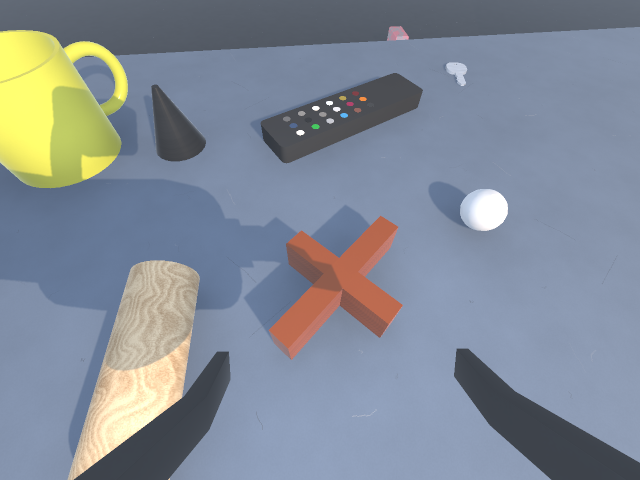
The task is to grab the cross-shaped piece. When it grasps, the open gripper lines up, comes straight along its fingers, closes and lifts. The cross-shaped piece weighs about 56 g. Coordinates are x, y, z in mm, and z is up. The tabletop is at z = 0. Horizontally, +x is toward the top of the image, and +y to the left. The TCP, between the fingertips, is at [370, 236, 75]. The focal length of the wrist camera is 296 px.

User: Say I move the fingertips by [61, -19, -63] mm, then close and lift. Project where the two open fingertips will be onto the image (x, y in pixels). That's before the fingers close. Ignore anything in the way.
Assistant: [299, 283] and [420, 283]

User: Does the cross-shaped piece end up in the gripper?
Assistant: No.
